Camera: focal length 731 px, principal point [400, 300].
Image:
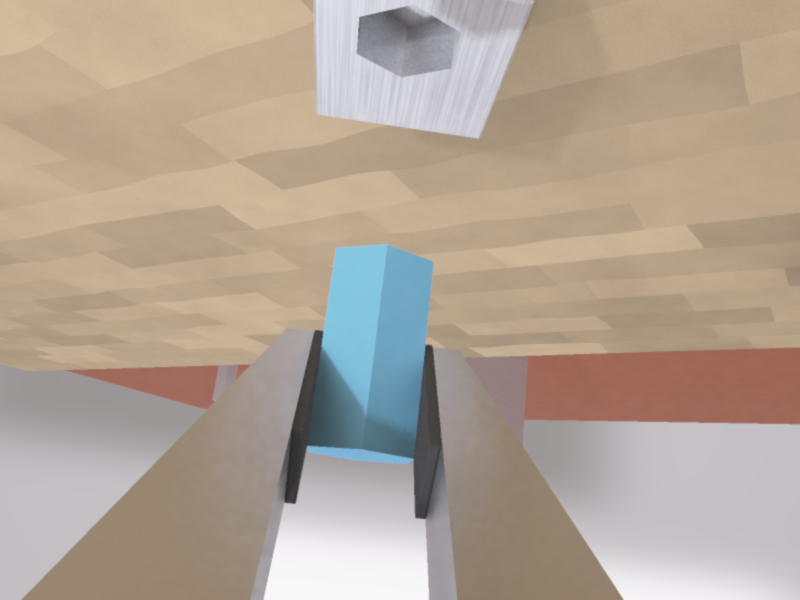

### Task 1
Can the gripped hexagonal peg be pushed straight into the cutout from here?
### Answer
Yes. It's lined up and straight, so push it straight in.
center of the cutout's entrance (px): [407, 43]
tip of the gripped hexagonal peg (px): [382, 264]
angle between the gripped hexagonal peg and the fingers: 48 deg
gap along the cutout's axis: 55.5 mm
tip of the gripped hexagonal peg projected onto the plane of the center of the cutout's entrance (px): [410, 43]
